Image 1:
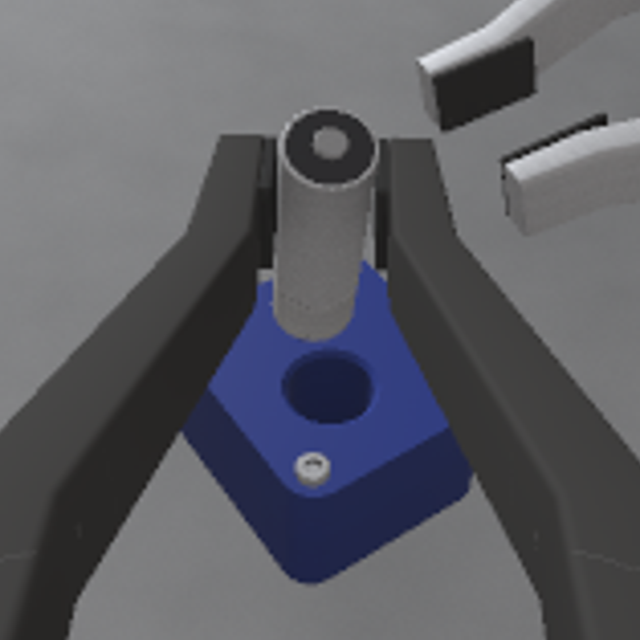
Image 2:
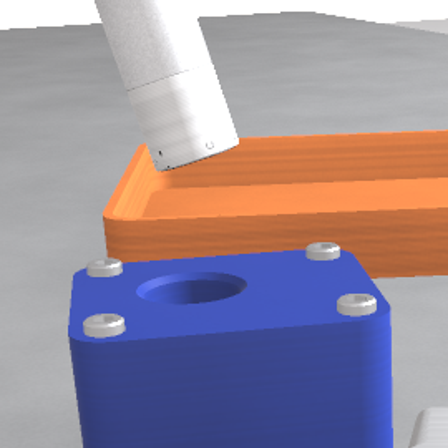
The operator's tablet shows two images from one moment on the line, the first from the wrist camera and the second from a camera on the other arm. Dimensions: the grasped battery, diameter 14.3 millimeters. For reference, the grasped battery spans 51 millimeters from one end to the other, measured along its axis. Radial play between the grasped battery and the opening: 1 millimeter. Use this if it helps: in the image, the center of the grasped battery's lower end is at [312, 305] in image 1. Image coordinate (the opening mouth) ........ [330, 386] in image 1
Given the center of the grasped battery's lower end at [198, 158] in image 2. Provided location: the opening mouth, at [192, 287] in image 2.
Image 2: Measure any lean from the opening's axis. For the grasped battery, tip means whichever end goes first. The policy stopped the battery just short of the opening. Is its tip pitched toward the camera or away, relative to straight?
Its tip is pitched toward the camera.

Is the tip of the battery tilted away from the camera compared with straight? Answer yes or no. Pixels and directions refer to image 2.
no

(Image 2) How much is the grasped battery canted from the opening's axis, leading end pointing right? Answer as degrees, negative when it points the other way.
15

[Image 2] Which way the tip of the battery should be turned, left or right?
It should be turned to the left.

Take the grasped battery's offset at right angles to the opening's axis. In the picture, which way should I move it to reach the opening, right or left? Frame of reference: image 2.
left

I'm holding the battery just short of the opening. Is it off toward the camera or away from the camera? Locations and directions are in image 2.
It's off away from the camera.
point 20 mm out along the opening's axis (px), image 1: [334, 312]
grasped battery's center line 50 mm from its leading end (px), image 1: [330, 146]
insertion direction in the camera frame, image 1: [-0.08, 0.75, 0.66]
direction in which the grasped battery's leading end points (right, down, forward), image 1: [-0.13, 0.52, 0.84]
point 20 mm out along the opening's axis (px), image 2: [181, 167]
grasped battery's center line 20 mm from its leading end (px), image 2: [154, 34]
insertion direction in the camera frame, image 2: [0.02, 0.91, 0.41]
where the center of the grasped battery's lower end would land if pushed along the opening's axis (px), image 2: [208, 281]
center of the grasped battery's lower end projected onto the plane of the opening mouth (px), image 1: [310, 382]
